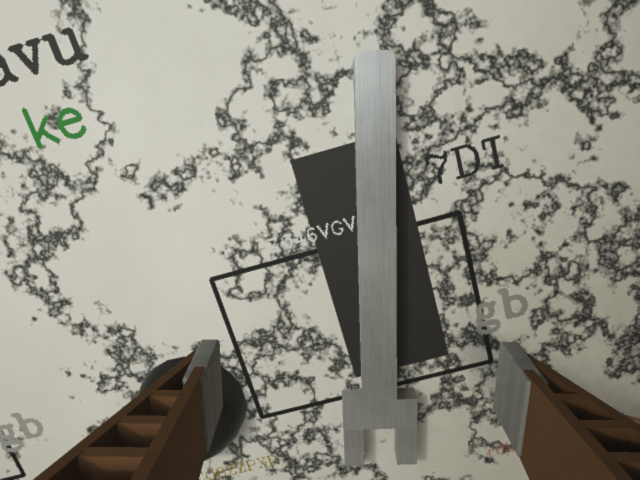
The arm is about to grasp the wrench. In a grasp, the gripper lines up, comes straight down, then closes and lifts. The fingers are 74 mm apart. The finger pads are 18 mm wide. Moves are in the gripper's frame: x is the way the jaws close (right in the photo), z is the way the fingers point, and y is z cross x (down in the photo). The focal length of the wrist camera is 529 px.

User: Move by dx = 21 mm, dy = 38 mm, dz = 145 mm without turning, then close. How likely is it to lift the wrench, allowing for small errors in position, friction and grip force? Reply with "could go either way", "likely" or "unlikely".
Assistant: likely

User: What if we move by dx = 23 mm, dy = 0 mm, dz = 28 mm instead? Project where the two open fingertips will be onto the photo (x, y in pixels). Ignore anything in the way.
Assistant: (310, 327) and (540, 329)

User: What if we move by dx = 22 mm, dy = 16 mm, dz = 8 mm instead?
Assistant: (302, 409) and (556, 411)
